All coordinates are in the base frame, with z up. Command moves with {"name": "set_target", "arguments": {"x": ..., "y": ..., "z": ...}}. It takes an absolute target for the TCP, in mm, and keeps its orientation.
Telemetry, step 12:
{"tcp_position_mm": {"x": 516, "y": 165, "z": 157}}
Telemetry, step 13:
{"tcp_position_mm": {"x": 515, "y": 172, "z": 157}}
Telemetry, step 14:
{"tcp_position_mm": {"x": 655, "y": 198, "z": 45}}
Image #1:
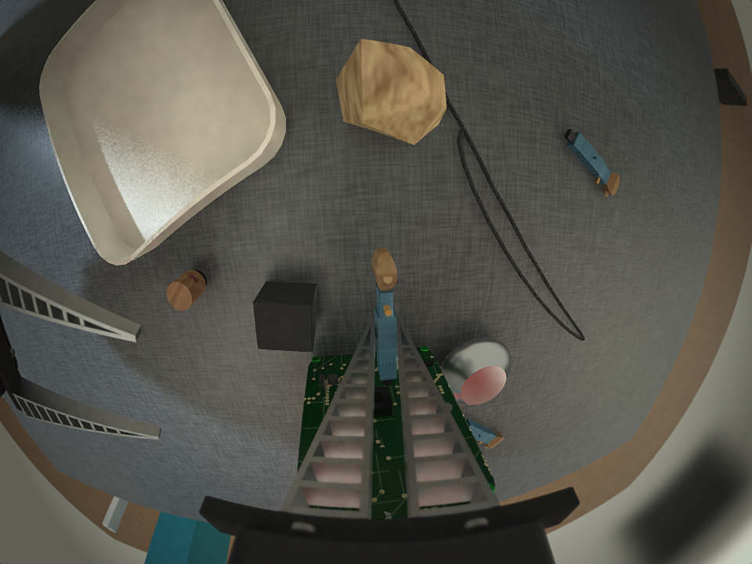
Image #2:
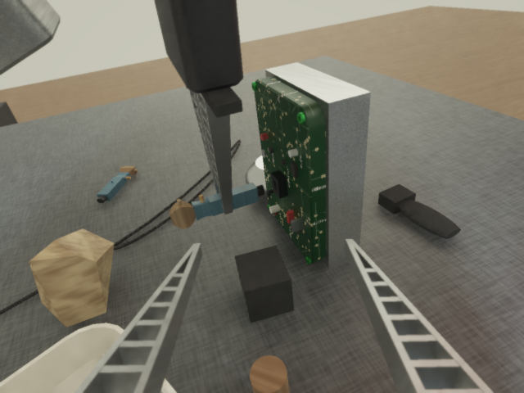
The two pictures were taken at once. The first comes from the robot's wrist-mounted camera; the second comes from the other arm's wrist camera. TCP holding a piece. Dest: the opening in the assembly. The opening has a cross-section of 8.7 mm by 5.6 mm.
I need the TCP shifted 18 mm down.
{"name": "set_target", "arguments": {"x": 655, "y": 198, "z": 27}}

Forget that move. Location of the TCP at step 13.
{"x": 515, "y": 172, "z": 157}
